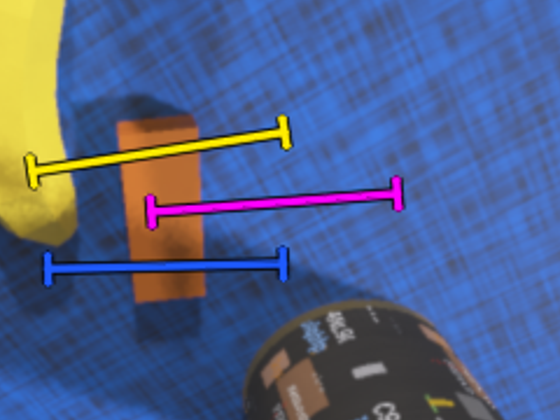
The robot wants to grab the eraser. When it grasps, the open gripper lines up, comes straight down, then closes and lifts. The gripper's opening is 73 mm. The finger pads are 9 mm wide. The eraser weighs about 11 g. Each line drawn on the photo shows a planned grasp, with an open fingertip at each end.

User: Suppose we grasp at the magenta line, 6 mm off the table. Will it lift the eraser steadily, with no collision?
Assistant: No.
